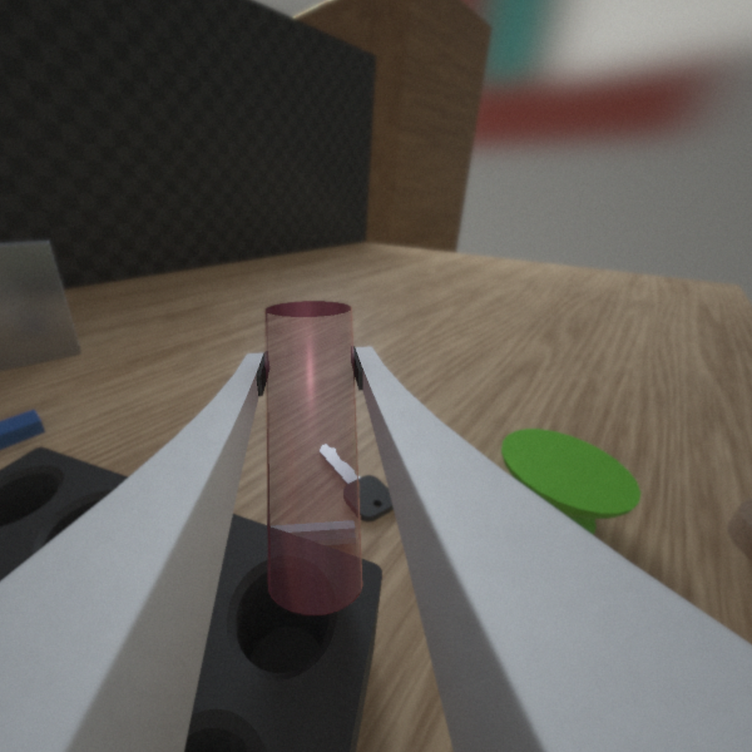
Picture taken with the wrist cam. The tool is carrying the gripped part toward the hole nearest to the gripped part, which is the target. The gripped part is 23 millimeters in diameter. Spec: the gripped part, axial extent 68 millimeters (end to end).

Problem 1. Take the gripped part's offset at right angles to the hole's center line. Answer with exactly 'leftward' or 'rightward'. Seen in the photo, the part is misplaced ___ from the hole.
rightward
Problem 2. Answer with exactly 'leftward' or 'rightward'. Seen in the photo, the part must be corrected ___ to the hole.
leftward
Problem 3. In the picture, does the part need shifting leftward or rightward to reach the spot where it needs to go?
It needs shifting leftward.
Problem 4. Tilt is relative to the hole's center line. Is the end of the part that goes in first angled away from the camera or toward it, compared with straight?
toward
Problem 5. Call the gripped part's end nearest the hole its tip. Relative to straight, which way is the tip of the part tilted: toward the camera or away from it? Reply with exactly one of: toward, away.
toward
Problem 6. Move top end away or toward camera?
toward
